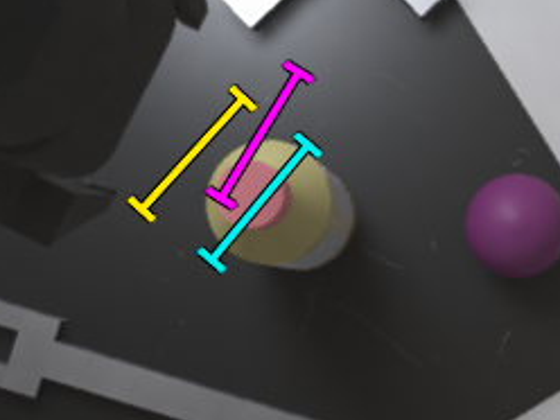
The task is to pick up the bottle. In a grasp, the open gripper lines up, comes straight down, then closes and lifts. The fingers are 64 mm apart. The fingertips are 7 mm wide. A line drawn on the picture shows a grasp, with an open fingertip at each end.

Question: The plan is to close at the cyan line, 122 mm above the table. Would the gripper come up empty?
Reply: No
